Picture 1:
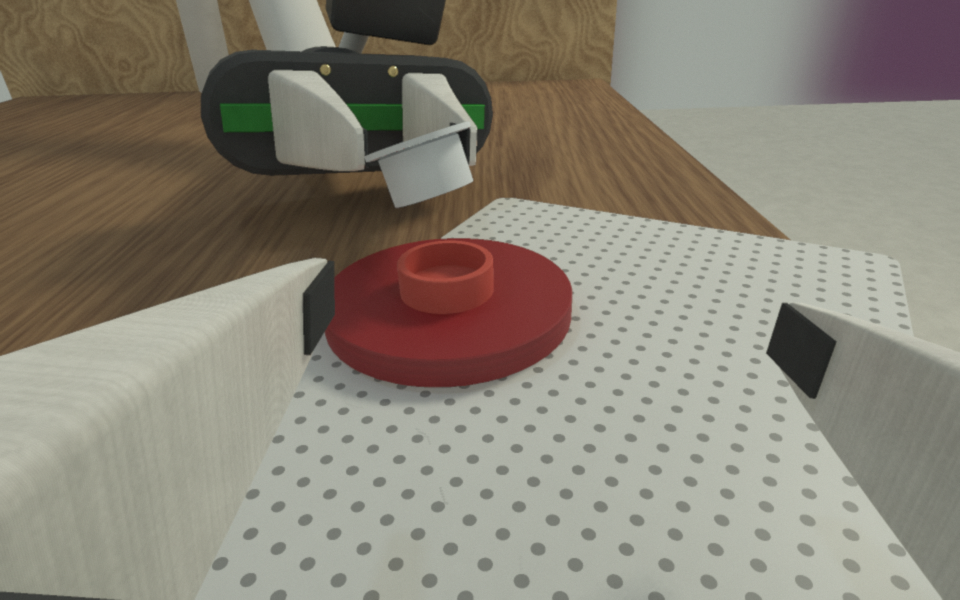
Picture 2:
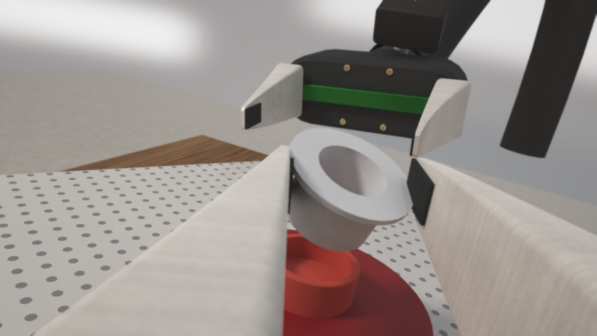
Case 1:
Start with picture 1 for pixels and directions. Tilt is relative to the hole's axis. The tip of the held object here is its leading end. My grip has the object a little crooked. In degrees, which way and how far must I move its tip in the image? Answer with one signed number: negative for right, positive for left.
15.4°

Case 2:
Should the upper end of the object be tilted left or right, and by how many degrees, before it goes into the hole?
Right, 15.4 degrees

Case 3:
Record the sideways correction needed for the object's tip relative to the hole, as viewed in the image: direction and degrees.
Left, 15.4°

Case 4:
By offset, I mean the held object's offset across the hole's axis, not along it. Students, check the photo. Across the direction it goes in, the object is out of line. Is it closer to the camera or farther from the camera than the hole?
Farther

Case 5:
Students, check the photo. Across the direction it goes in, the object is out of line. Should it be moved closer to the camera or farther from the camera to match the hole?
Closer

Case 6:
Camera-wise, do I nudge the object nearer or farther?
nearer

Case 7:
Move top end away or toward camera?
toward

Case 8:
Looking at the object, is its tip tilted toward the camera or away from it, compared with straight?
toward

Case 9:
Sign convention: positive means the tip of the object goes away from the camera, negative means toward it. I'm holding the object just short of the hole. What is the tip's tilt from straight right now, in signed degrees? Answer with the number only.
-15.1

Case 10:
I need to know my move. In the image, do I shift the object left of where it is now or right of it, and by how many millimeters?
Right of it, 2 mm
